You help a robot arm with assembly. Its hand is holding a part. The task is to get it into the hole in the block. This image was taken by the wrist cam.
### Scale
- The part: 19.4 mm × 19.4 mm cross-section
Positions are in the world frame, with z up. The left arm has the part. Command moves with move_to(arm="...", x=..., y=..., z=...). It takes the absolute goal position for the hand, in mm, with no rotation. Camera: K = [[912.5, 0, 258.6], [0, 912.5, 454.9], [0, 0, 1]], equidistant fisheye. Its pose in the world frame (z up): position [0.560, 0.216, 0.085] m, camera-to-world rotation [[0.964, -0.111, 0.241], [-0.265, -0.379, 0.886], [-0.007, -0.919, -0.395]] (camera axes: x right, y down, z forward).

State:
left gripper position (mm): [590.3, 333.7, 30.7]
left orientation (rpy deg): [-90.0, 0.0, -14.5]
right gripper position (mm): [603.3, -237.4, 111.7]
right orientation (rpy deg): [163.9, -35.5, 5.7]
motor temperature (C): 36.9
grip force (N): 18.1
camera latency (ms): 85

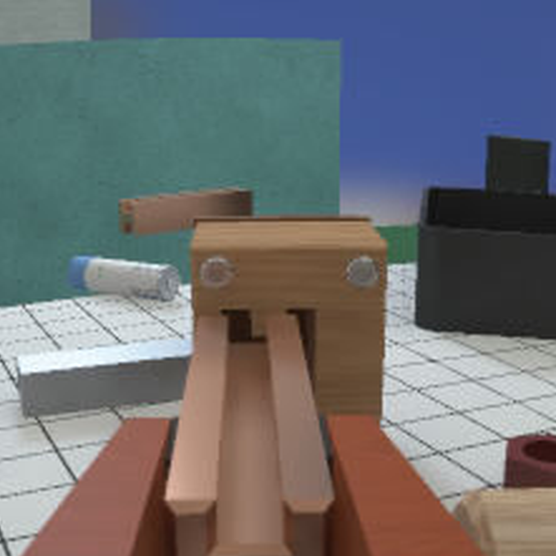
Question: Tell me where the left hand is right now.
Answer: [590.3, 333.7, 30.7]

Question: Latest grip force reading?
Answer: 18.1 N

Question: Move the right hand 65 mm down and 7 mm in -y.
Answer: move_to(arm="right", x=603.3, y=-244.4, z=46.7)
